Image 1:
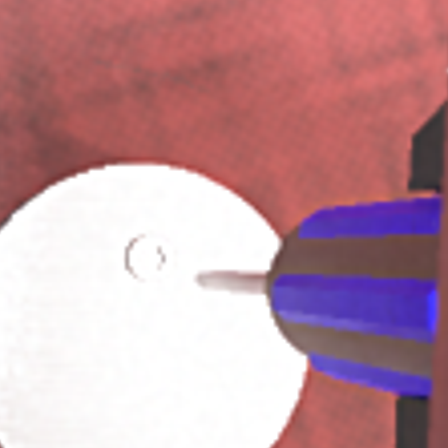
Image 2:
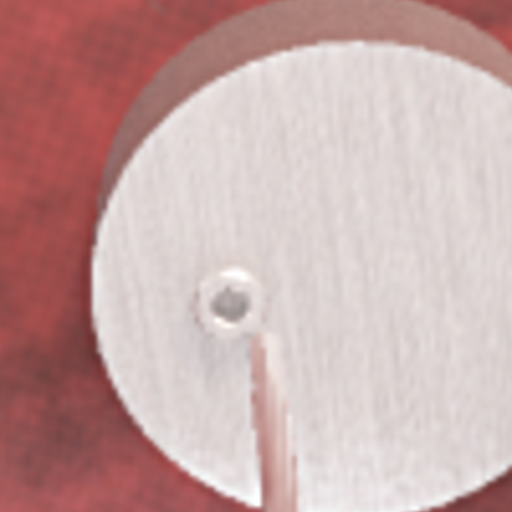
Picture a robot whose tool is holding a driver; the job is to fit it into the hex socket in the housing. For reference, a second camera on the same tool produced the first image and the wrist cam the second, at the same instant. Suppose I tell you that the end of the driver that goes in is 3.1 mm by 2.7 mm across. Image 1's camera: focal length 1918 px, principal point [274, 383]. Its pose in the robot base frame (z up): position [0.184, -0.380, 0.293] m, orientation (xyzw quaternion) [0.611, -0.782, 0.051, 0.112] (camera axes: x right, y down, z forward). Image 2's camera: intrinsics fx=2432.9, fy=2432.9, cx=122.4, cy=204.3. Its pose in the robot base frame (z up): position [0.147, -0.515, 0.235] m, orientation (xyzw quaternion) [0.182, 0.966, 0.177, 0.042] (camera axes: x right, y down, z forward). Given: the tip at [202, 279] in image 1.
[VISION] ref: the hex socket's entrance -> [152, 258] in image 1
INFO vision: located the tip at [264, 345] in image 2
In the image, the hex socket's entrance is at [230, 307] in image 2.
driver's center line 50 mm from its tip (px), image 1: [282, 285]
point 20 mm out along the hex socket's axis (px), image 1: [179, 257]
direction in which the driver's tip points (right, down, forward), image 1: [-0.21, -0.06, 0.98]
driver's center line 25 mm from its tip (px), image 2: [279, 483]
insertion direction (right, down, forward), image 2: [0.02, -0.36, 0.93]
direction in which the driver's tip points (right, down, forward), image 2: [0.01, -0.38, 0.92]
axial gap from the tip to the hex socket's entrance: 18 mm
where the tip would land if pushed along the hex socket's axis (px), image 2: [257, 268]
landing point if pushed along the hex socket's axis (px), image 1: [178, 279]
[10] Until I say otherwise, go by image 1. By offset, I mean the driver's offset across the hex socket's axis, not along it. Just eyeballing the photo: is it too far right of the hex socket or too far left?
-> It's too far right.
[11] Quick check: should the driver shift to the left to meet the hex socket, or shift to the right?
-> It should shift to the left.
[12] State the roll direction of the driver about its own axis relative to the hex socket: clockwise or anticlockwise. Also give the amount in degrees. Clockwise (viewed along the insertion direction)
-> Hard to tell from this view: somewhere between 10 deg clockwise and 31 deg anticlockwise. I'd look again from closer, or from another side.
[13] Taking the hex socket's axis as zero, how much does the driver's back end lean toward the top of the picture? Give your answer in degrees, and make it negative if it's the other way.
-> 0
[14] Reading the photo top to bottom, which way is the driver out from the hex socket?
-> Toward the bottom
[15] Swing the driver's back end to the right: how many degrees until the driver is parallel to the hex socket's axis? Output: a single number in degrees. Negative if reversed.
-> +2
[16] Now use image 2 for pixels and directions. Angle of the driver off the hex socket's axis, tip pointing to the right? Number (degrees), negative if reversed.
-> -1
